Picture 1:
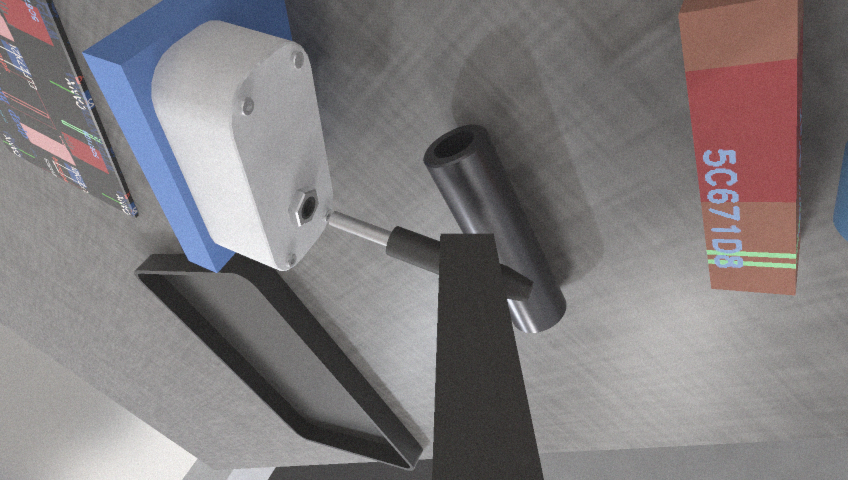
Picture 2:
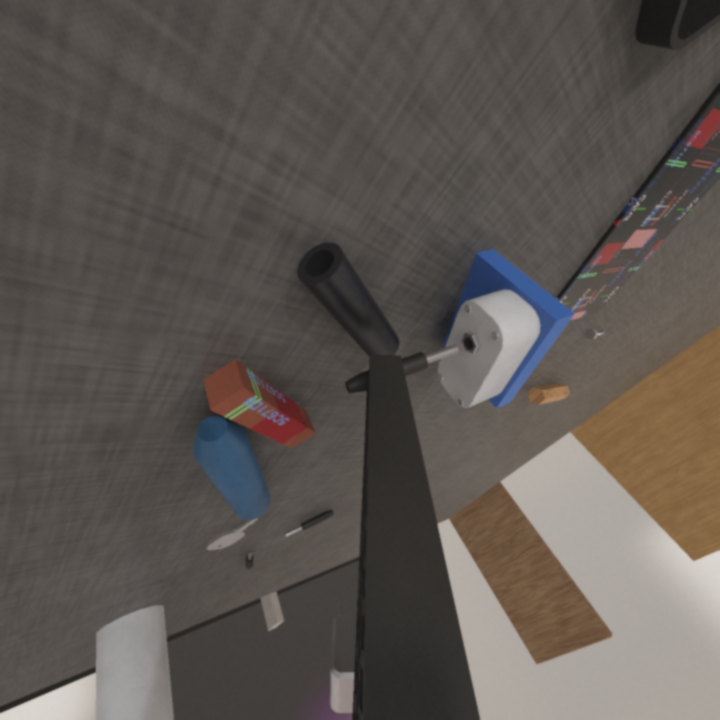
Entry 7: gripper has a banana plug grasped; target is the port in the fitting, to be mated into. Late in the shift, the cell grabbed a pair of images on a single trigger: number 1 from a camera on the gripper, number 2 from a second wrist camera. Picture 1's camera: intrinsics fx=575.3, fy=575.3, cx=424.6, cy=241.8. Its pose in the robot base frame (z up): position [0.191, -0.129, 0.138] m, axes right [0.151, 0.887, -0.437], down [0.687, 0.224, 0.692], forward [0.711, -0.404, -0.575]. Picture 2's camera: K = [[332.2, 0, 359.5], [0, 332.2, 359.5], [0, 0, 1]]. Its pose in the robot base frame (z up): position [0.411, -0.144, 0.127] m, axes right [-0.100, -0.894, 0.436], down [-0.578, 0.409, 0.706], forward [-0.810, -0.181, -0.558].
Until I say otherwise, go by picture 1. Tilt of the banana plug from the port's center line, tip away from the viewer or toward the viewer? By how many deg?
0 degrees

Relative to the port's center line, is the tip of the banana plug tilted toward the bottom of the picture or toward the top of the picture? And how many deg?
0 degrees

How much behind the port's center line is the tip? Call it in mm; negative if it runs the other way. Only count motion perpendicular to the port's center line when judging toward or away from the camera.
-0.1

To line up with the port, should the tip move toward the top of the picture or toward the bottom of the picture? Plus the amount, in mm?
Up, 0.2 mm

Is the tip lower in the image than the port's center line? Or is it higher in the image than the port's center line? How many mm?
Lower, 0.2 mm

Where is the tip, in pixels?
[331, 217]

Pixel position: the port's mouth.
[308, 207]

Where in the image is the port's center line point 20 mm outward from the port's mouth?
[375, 233]

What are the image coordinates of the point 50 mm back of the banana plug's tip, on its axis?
[514, 286]

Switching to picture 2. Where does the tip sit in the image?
[456, 348]

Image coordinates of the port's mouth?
[468, 343]

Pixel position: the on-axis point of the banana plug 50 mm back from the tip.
[356, 384]

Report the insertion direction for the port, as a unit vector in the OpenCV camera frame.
[0.90, -0.31, 0.31]

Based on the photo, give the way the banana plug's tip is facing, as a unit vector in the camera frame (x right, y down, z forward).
[0.90, -0.30, 0.31]

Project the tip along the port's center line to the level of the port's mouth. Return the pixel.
[469, 343]

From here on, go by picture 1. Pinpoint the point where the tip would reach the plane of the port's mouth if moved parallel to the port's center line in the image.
[308, 208]

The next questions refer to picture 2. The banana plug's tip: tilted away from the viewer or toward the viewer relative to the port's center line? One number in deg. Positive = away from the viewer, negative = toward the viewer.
0
